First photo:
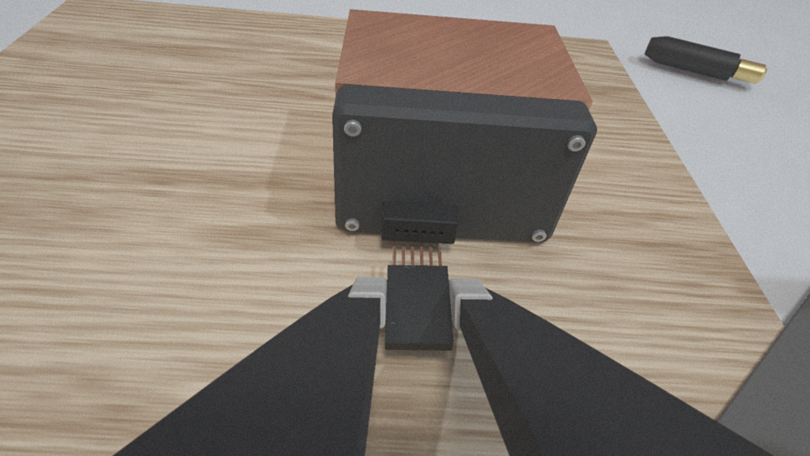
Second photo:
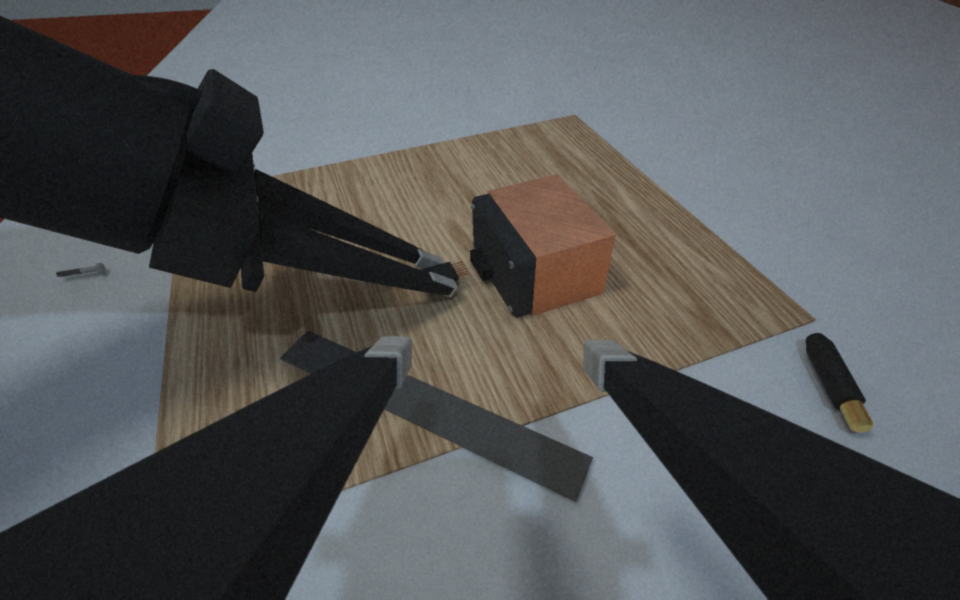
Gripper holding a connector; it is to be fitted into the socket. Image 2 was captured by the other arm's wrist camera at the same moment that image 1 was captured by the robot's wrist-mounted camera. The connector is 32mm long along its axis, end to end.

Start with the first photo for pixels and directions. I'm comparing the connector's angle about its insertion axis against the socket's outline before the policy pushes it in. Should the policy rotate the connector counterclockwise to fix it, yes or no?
No.
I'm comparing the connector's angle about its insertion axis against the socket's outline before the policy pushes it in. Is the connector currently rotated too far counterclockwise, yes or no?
Yes.
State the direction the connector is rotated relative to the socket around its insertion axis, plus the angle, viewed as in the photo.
counterclockwise, 3°
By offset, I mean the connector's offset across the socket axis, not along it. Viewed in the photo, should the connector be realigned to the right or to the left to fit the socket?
Right
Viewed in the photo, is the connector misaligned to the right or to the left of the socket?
Left
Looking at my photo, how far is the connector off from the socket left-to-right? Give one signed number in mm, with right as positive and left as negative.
-0.8 mm
